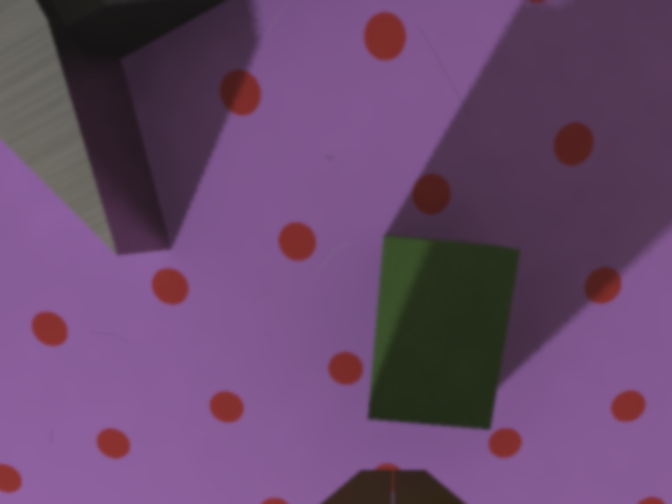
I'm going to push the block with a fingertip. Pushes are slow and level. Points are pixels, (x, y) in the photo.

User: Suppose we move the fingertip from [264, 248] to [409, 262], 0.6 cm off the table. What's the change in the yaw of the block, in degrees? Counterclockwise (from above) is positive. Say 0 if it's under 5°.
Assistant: -45
